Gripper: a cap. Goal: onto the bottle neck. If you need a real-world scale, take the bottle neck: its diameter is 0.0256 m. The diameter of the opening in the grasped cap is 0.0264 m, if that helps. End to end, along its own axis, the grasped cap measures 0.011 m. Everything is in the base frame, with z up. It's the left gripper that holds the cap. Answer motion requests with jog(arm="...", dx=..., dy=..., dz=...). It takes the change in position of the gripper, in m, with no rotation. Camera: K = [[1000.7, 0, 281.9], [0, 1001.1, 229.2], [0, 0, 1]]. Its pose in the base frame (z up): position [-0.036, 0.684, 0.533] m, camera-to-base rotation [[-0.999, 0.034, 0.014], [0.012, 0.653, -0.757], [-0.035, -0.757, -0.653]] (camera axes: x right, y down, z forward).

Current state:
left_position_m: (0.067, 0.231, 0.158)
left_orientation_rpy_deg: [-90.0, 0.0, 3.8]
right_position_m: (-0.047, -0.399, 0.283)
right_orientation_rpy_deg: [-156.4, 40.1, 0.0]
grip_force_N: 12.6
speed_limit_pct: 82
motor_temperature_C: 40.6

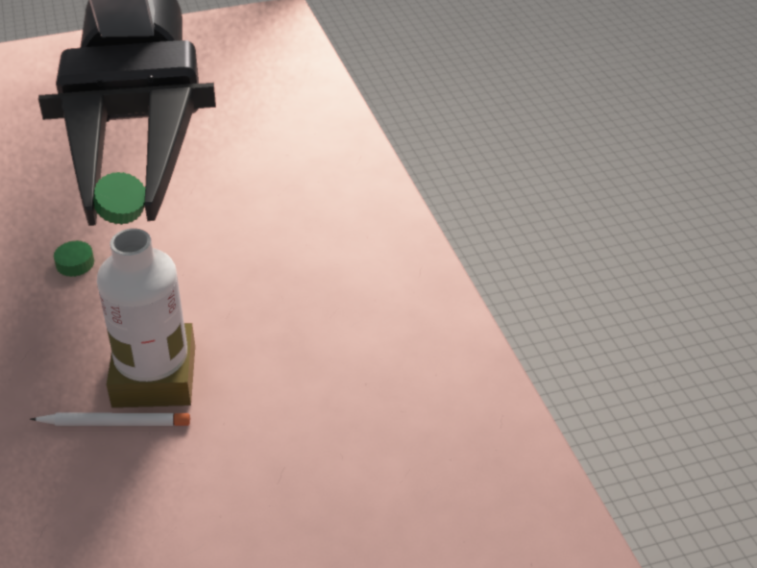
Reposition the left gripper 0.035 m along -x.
jog(arm="left", dx=-0.035, dy=0.000, dz=0.000)

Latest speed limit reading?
82%

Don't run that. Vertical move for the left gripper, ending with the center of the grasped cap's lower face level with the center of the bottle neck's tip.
jog(arm="left", dx=0.000, dy=0.000, dz=-0.030)
